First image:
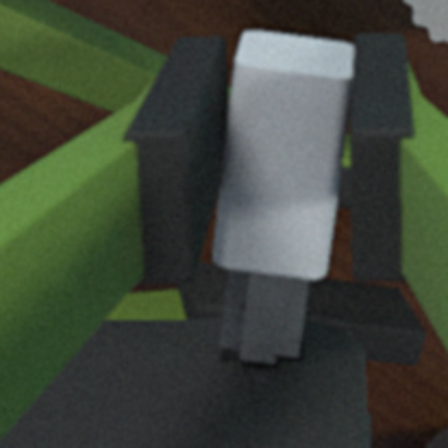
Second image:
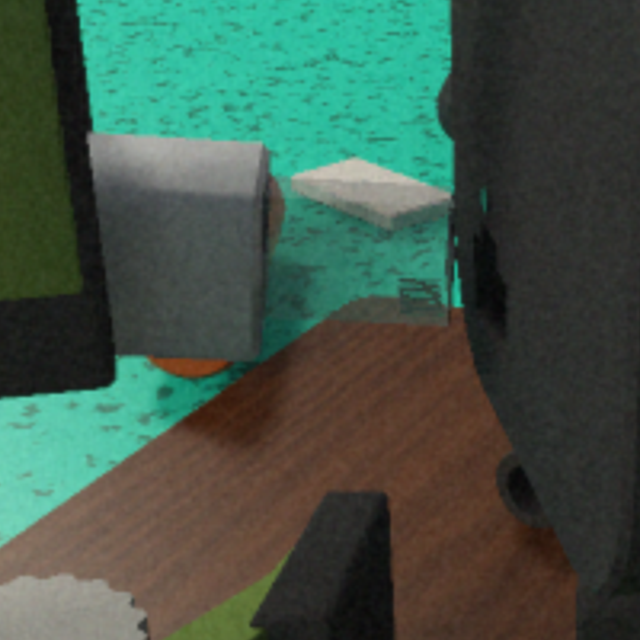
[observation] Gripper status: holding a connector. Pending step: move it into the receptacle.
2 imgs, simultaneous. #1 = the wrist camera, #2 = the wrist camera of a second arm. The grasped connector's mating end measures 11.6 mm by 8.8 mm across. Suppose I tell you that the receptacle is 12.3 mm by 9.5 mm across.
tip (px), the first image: [260, 340]
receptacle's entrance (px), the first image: [262, 349]
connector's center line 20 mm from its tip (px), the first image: [275, 220]
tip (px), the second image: [450, 260]
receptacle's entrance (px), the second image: [490, 298]
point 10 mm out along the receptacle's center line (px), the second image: [371, 309]
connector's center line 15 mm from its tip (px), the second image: [264, 251]
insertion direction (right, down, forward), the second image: [0.97, -0.11, 0.22]
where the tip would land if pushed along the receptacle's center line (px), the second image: [489, 257]
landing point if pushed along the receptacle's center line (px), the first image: [260, 361]
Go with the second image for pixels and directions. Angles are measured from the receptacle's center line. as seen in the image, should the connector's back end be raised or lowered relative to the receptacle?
it should be lowered.
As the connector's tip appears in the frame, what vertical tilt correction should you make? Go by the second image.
Tip tilted up
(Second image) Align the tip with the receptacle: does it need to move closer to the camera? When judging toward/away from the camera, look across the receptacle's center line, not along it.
no
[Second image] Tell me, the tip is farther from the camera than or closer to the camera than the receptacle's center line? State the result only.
closer
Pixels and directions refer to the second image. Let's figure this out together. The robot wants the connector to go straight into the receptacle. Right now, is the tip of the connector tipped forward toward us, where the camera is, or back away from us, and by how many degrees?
Forward toward us, 6 degrees.
